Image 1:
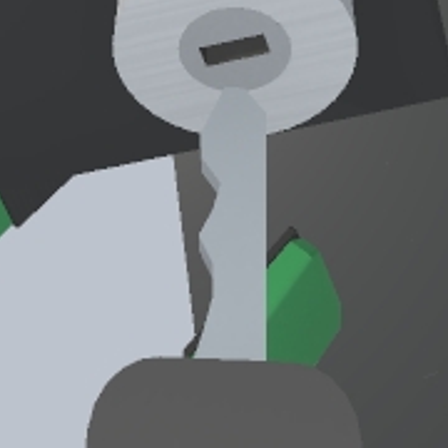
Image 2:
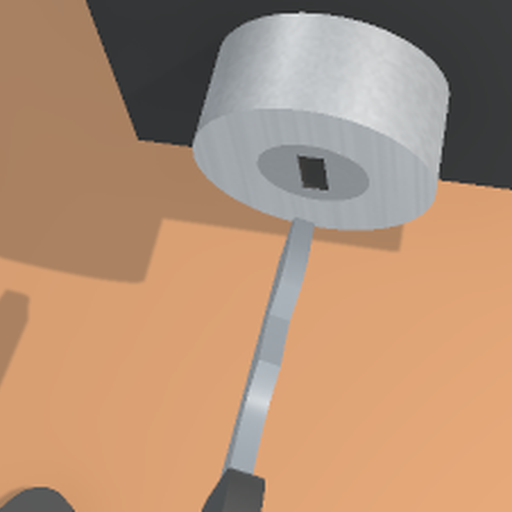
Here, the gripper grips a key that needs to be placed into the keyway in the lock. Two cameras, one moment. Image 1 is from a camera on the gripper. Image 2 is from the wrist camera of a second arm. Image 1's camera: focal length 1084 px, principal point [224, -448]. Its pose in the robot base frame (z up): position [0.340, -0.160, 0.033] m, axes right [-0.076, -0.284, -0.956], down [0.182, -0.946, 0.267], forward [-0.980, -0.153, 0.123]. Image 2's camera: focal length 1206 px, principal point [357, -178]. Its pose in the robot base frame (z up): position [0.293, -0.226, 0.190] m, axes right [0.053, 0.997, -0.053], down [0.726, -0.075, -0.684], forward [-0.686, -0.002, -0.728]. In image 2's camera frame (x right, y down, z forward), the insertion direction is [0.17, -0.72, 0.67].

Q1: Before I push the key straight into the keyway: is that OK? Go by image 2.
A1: No. Tilt the key's rear end 3 degrees right, pivoting on its tip. Roll it 18 degrees counterclockwise, as seen from its rear end. Then push it straight in.
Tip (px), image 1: [234, 94]
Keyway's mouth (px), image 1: [234, 50]
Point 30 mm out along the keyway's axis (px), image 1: [234, 320]
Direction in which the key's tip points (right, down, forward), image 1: [0.03, -0.43, 0.90]
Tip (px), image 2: [302, 223]
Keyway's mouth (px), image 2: [313, 173]
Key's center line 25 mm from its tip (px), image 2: [240, 463]
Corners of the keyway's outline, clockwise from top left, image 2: [296, 155], [324, 158], [328, 191], [303, 187]
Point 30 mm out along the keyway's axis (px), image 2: [253, 456]
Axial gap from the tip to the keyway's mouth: 6 mm
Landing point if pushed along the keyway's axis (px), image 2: [313, 173]
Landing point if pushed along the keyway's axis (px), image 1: [234, 49]
